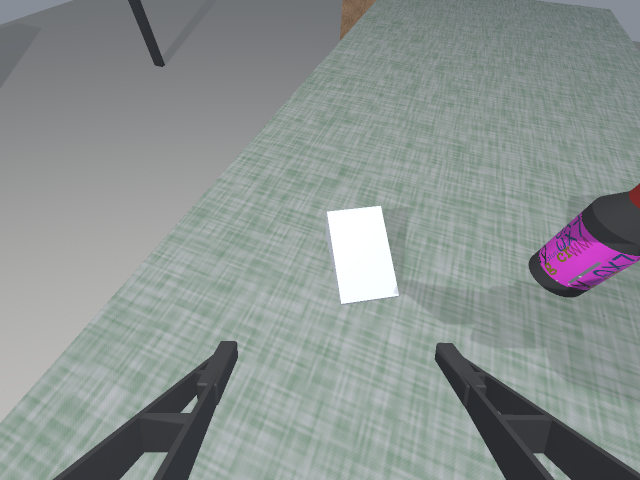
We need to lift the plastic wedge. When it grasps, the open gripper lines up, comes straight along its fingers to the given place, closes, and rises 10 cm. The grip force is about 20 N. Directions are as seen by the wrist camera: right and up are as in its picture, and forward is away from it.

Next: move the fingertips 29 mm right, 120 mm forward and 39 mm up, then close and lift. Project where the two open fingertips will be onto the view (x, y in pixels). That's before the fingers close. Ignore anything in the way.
(312, 251) and (413, 252)

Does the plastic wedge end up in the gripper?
No.

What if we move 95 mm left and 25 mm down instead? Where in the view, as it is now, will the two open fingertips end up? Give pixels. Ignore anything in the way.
(21, 406) and (220, 407)

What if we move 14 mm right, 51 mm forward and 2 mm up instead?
(284, 315) and (424, 316)

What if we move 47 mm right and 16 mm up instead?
(343, 313) and (540, 315)

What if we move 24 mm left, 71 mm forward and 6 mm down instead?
(232, 318) and (359, 319)

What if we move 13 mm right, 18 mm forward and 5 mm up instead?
(274, 326) and (446, 328)

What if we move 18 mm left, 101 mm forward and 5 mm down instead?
(251, 306) and (361, 307)

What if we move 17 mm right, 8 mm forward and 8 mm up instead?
(279, 326) and (464, 328)

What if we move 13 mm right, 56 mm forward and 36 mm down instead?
(283, 372) and (419, 373)
